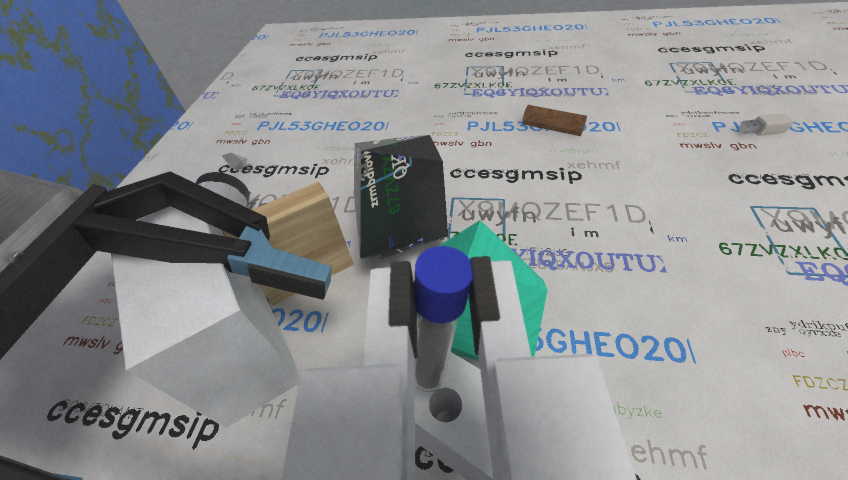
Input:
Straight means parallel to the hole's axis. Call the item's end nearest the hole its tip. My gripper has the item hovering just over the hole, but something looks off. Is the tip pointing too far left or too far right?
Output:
Too far left.

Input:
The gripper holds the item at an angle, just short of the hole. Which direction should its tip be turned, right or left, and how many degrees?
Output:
Right, 8 degrees

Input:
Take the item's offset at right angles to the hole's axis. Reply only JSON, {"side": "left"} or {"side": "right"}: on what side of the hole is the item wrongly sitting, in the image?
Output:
{"side": "left"}

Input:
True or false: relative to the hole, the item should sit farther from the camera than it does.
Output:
False
